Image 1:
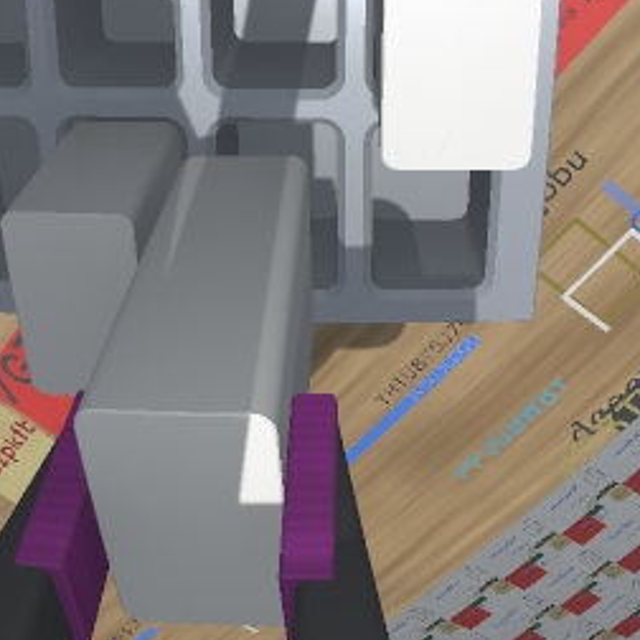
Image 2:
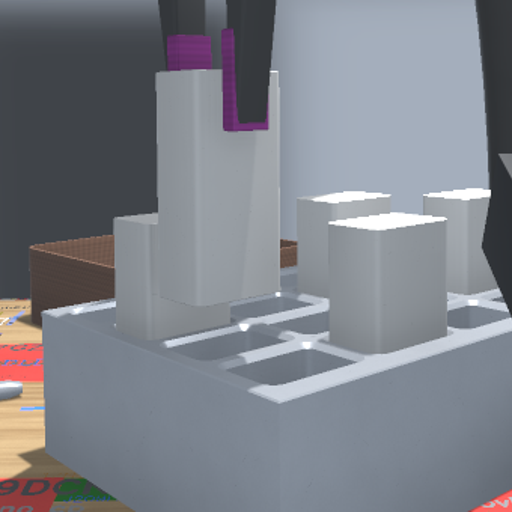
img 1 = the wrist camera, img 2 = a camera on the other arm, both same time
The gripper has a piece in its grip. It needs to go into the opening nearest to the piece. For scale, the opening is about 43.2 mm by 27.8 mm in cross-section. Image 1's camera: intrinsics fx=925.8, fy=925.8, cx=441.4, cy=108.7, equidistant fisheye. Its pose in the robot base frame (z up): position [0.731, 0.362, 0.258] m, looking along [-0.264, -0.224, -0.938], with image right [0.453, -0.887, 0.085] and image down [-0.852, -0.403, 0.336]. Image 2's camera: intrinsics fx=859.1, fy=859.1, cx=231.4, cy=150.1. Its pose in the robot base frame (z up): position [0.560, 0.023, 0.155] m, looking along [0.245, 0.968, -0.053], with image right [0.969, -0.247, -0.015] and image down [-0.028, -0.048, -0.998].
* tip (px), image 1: (249, 246)
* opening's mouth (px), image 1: (277, 213)
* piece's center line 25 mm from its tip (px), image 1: (236, 306)
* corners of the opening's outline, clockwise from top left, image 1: (213, 125), (336, 126), (338, 293), (224, 292)
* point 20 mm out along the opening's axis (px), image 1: (270, 254)
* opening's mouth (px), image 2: (227, 341)
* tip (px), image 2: (220, 294)
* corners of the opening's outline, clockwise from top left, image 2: (160, 344), (247, 324), (294, 338), (205, 360)
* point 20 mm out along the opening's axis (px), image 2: (227, 289)
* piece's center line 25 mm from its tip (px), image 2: (219, 229)
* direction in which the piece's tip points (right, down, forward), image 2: [0.01, 1.00, 0.05]
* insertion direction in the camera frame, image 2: [0.02, 1.00, 0.05]
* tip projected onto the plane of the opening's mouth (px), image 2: (221, 338)
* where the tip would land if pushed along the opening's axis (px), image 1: (257, 211)
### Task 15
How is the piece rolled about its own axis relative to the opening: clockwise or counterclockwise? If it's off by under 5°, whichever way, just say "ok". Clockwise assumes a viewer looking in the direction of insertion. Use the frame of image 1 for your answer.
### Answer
ok
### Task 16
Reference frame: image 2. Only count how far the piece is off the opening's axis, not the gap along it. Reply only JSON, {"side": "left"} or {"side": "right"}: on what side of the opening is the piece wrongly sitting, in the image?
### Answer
{"side": "left"}
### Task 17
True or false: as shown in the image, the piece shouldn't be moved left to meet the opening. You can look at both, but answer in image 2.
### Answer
True
